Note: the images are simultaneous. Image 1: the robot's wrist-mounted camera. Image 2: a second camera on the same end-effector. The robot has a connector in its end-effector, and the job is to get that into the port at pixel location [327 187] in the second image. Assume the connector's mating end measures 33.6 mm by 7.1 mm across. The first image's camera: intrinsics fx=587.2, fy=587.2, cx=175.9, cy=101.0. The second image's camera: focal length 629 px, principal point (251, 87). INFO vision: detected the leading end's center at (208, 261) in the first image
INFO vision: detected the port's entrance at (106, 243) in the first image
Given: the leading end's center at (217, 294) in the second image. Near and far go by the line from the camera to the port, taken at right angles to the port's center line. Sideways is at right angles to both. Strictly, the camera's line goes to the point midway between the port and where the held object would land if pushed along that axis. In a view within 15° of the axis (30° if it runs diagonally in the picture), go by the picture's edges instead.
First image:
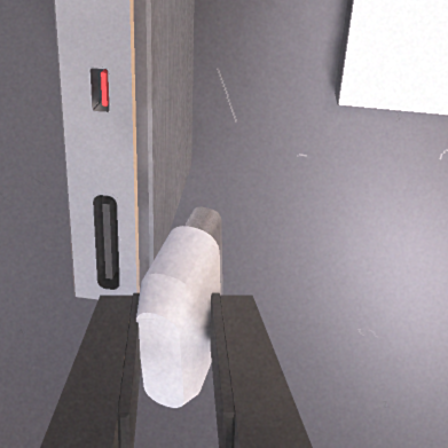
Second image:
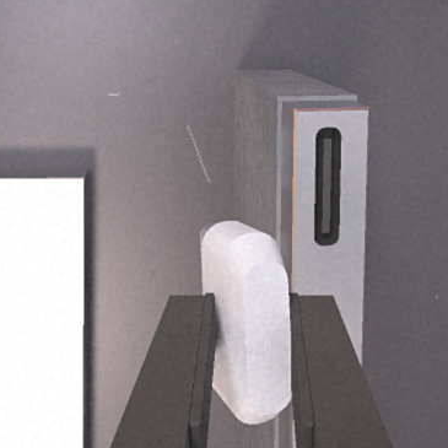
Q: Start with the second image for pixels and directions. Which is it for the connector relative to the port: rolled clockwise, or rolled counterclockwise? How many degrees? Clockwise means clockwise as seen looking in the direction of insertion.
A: 1° counterclockwise

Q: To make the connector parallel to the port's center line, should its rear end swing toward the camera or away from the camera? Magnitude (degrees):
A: 1° away

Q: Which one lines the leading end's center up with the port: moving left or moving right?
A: right

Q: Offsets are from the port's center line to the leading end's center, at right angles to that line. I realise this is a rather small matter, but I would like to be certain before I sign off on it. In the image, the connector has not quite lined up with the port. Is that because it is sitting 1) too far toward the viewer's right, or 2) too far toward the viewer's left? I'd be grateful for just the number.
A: 2

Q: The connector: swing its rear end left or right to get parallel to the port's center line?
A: left

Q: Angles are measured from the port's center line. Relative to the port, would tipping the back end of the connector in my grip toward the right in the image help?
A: No

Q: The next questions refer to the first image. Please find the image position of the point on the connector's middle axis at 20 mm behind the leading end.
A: (178, 324)

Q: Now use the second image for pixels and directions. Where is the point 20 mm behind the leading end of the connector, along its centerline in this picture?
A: (248, 321)

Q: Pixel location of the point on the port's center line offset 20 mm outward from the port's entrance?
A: (351, 209)

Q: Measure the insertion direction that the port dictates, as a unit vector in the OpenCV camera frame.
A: [-0.17, -0.12, 0.98]

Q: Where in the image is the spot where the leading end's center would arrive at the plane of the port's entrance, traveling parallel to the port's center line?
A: (206, 253)

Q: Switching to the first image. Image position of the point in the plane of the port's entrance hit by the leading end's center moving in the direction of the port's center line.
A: (219, 206)

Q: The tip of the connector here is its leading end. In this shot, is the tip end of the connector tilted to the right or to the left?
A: It's tilted to the right.

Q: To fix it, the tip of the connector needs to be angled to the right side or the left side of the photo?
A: It needs to be angled to the left side.
